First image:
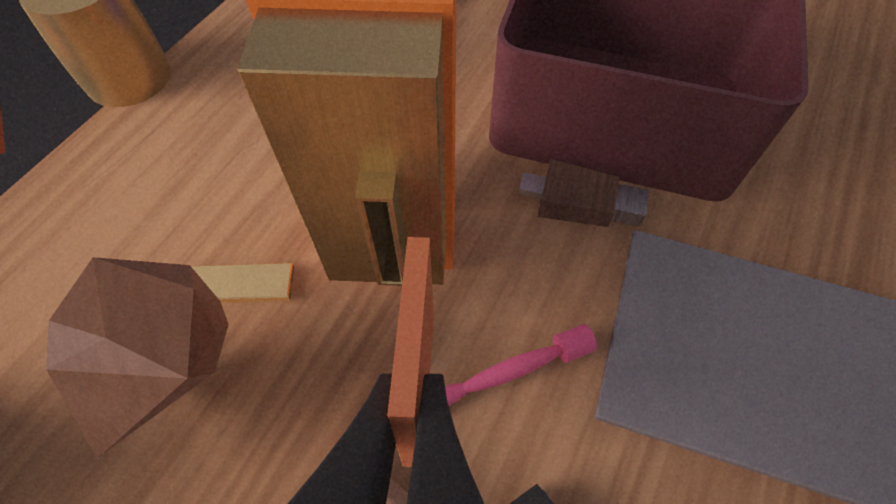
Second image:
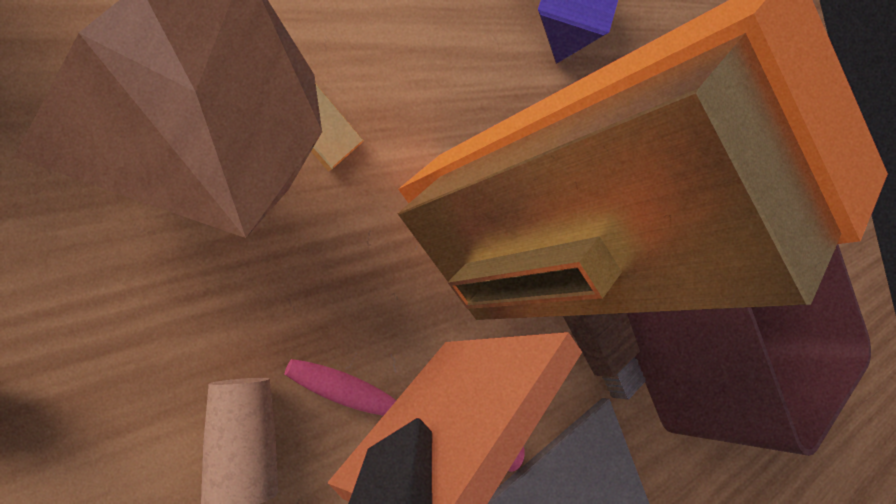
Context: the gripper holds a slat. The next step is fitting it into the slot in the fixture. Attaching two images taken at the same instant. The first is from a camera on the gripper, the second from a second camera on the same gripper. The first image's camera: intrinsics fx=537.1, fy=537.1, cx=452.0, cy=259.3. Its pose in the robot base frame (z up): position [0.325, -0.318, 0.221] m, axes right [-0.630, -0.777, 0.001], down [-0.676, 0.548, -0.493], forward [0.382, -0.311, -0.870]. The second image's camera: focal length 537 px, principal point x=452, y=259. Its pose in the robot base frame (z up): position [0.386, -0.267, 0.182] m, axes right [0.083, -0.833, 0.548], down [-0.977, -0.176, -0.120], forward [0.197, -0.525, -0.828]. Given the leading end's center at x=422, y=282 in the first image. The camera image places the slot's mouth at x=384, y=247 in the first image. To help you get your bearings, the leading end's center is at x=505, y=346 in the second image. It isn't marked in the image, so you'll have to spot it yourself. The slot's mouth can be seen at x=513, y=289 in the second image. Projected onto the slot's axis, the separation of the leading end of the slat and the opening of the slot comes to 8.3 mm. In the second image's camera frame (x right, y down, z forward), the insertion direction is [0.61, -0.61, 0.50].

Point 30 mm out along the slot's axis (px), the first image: x=373, y=335
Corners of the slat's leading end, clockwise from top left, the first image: x=407, y=236, x=429, y=237, x=433, y=318, x=416, y=317
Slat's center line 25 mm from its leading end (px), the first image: x=416, y=353
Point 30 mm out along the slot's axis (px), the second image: x=442, y=370
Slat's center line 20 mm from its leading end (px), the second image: x=464, y=400
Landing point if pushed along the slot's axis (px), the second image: x=522, y=325
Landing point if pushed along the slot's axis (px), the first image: x=424, y=259

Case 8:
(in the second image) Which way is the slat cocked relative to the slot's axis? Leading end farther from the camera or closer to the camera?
Farther

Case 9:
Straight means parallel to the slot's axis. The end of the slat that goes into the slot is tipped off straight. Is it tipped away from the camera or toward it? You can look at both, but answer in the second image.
away

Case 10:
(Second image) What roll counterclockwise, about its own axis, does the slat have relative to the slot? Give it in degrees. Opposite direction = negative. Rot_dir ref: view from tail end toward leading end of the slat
0.0

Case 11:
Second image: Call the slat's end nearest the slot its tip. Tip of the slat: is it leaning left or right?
Left.

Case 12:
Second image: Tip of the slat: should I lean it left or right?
Right.

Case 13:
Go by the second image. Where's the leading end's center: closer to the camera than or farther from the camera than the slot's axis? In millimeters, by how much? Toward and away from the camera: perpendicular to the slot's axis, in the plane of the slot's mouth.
12 mm farther

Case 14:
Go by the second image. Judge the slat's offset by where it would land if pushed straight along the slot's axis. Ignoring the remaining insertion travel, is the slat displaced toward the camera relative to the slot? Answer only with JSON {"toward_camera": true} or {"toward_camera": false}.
{"toward_camera": false}

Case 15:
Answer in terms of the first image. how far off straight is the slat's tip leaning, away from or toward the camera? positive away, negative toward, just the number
+4.4°

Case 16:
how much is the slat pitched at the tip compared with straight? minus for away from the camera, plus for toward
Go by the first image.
-4.4°

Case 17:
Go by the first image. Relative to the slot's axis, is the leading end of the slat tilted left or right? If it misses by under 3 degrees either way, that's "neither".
neither

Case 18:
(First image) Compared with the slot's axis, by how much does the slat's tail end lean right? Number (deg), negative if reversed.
-0.6
